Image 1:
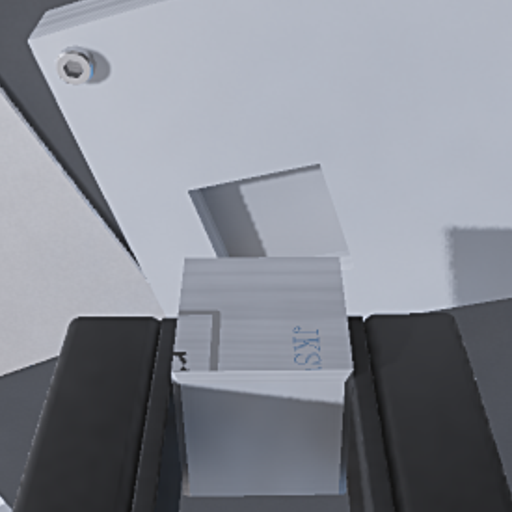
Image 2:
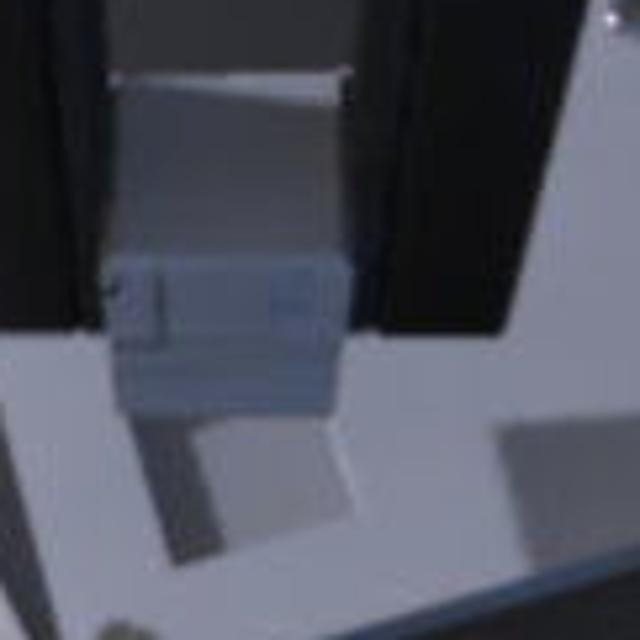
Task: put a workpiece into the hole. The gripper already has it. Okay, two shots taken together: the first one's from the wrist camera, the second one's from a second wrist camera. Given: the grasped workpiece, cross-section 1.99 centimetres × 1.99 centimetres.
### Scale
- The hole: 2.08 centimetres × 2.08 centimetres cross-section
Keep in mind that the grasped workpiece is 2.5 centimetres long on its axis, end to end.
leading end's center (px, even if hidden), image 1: (262, 315)
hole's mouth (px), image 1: (273, 230)
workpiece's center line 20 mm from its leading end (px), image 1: (263, 415)
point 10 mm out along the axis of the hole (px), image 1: (267, 272)
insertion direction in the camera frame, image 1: [0.08, -0.67, 0.74]
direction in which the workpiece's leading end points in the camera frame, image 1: [-0.02, -0.57, 0.82]
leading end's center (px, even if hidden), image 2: (225, 331)
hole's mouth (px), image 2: (238, 453)
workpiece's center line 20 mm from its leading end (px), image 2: (227, 199)
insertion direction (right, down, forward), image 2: [0.16, 0.30, 0.94]
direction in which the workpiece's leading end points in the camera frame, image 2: [0.06, 0.42, 0.91]
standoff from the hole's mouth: 23 mm
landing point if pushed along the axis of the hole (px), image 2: (244, 422)
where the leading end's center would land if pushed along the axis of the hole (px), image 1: (277, 212)

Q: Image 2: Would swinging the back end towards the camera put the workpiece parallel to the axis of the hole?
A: yes

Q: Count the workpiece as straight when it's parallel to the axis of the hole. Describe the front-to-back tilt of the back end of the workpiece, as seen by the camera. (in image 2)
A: Leaning away from the camera

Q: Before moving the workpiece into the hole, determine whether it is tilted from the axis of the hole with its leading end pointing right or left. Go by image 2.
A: left

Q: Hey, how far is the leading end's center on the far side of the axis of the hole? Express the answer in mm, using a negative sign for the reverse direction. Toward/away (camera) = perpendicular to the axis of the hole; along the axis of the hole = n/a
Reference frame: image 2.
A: 3

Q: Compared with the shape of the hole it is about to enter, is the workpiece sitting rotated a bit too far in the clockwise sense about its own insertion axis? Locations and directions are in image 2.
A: Yes

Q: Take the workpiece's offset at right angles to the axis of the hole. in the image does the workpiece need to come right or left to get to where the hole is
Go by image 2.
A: left

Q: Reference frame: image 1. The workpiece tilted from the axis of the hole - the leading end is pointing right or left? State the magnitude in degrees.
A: left, 4.8 degrees

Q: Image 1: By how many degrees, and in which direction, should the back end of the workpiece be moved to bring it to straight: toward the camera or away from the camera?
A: 8.1°, away from the camera

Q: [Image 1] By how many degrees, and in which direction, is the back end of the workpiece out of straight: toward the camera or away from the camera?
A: 8.1°, toward the camera
